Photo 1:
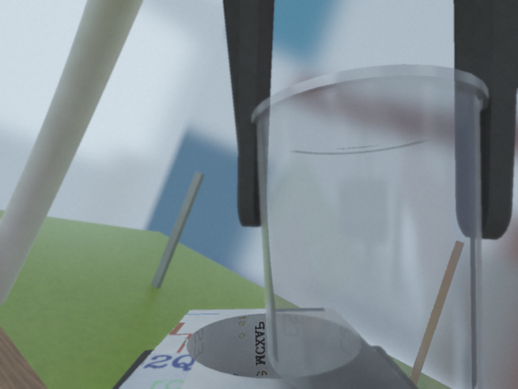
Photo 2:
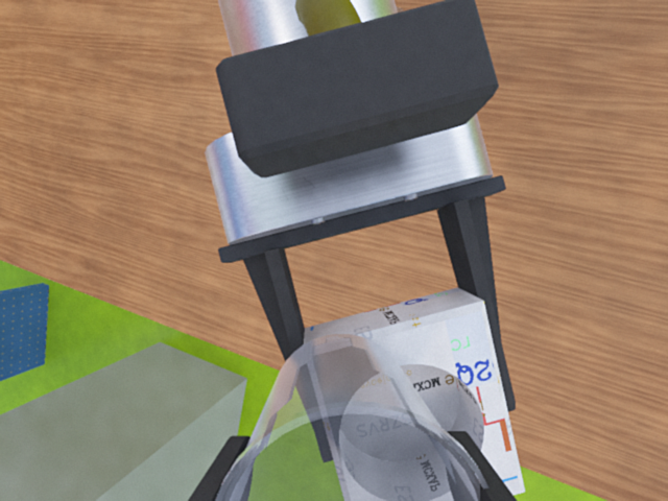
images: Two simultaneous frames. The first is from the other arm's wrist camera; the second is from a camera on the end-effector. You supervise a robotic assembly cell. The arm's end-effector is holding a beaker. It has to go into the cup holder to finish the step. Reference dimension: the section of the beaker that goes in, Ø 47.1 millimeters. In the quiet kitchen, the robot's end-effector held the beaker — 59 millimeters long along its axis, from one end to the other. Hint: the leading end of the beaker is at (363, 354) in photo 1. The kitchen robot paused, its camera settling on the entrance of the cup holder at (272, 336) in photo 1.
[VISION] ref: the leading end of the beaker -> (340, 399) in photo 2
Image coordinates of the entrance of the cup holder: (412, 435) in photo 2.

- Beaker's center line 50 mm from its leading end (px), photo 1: (356, 155)
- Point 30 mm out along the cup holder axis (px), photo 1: (270, 241)
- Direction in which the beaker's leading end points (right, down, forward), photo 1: [0.00, 0.99, -0.10]
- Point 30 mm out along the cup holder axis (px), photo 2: (440, 497)
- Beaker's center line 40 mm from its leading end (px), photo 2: (348, 478)
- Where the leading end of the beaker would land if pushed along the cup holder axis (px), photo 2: (340, 396)
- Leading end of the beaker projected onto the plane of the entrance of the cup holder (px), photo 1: (364, 366)
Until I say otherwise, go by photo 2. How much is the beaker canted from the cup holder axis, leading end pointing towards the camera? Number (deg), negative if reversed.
-1.4
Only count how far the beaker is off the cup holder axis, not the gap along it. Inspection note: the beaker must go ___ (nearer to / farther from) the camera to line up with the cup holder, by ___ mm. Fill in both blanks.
Farther from, 22.5 mm
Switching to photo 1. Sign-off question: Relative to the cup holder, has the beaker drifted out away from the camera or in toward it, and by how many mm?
In toward the camera, 17.9 mm
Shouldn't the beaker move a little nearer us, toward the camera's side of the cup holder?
No
